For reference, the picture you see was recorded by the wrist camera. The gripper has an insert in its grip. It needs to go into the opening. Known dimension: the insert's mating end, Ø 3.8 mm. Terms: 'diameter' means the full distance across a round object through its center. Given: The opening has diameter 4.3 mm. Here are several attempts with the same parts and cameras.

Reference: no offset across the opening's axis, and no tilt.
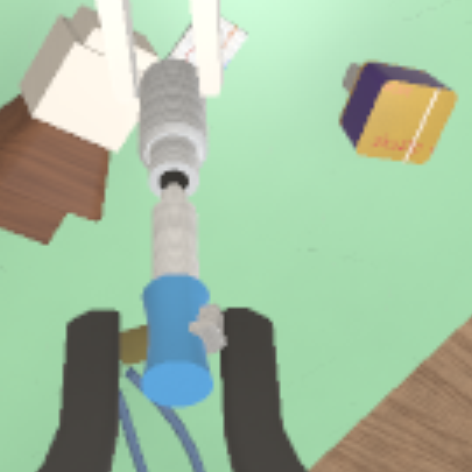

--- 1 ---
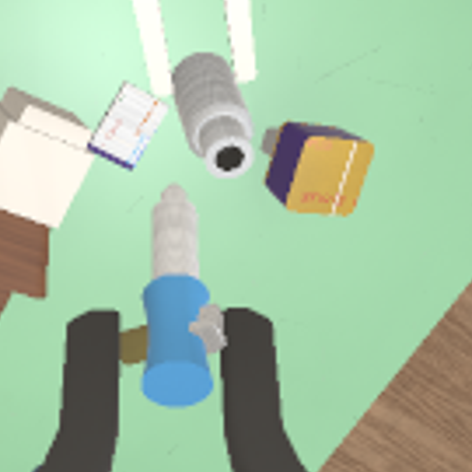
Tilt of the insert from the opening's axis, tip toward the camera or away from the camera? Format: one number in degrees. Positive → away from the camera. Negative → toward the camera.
-3

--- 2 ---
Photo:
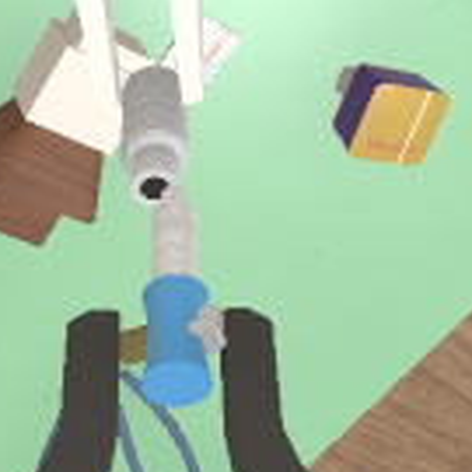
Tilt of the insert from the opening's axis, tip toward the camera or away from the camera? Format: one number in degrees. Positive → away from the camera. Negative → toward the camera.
0
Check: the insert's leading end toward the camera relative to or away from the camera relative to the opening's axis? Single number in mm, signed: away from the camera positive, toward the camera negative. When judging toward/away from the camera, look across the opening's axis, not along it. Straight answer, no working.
-1.6

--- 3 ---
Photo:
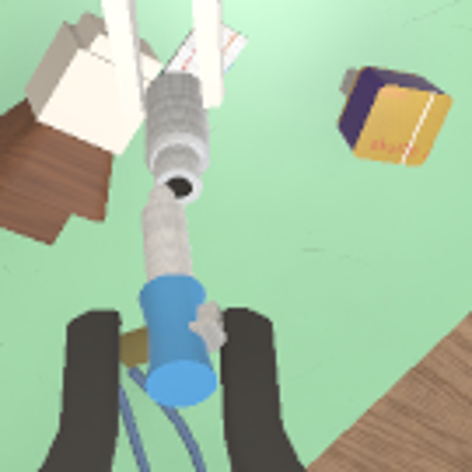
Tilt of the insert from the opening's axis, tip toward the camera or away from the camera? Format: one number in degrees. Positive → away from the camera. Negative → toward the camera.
0
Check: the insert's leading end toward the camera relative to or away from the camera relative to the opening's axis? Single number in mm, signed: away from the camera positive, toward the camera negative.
-7.7

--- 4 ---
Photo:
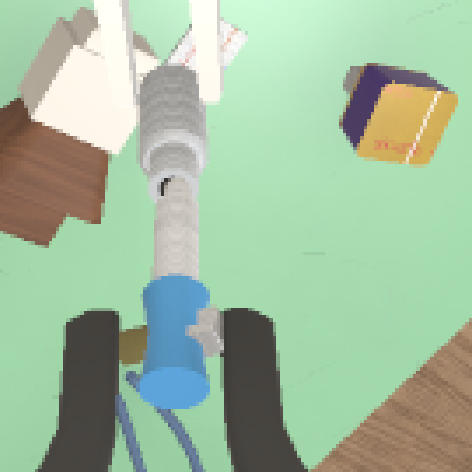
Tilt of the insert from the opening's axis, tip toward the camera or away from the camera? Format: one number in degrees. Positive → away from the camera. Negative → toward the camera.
-3
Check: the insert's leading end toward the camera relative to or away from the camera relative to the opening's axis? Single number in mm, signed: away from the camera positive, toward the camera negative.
-1.3

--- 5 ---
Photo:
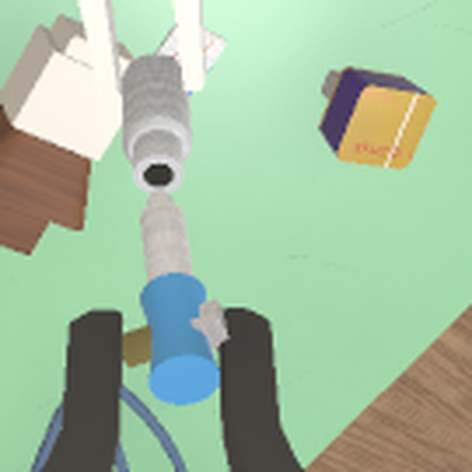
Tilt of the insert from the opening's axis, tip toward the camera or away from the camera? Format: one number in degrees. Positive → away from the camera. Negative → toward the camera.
2
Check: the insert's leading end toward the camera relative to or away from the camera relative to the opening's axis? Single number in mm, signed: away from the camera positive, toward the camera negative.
2.4

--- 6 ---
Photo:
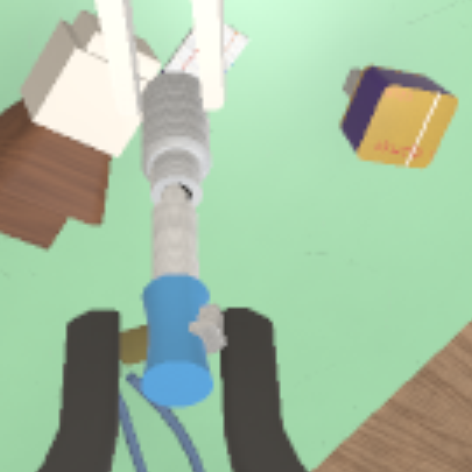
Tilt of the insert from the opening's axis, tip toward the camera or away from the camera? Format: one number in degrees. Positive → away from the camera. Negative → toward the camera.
0
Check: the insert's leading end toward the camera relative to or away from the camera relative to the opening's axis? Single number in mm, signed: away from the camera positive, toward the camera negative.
-1.2

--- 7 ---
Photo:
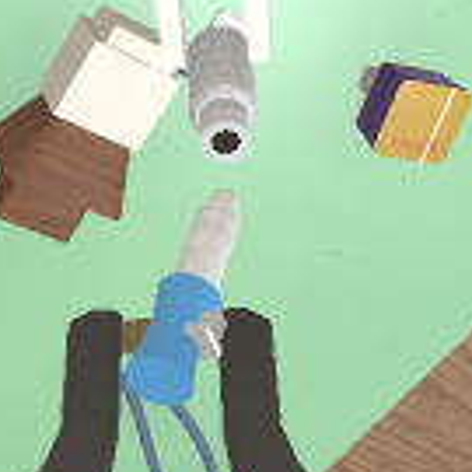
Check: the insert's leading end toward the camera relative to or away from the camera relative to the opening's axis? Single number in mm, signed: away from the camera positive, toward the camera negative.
2.3
